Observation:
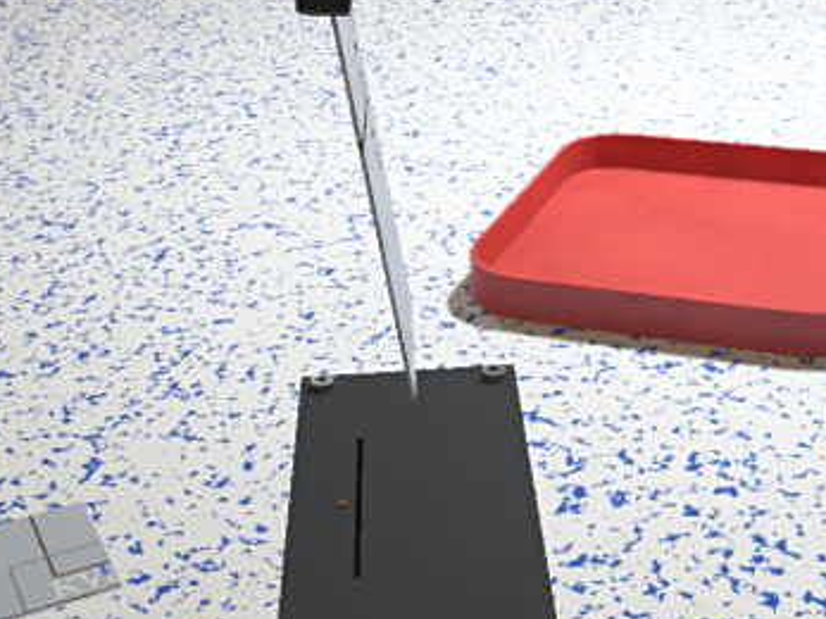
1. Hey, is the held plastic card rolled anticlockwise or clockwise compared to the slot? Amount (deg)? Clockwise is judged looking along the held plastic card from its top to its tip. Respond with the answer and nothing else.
0.4° anticlockwise
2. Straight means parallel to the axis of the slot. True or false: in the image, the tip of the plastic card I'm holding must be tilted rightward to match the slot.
False
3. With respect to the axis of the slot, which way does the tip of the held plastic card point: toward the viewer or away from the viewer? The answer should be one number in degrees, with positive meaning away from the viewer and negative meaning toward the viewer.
-6.6
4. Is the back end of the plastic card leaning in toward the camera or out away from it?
away
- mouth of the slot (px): (358,502)
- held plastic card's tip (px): (412,348)
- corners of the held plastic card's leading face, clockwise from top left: (408,307), (412,306), (415,398), (411,399)
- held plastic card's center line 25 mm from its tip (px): (387,227)
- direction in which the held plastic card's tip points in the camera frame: [0.16, 0.86, 0.49]
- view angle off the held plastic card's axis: 69.6°
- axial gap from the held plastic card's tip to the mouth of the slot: 35.9 mm
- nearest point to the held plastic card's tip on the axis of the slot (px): (341,352)
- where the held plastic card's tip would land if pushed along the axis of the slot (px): (423,499)
